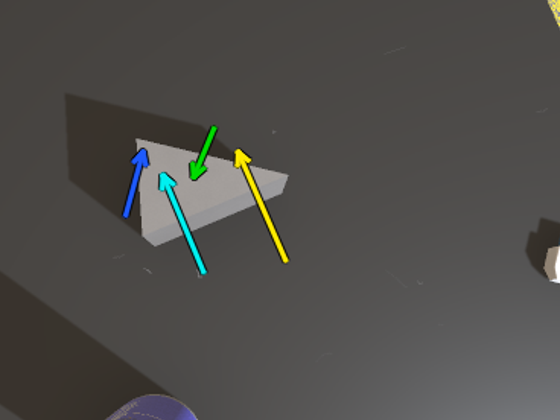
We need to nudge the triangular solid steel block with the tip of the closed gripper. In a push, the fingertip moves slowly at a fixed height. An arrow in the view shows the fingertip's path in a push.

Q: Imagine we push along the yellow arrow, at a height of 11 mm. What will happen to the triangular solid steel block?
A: It slides, and turns counterclockwise by about 45° (seen from above).
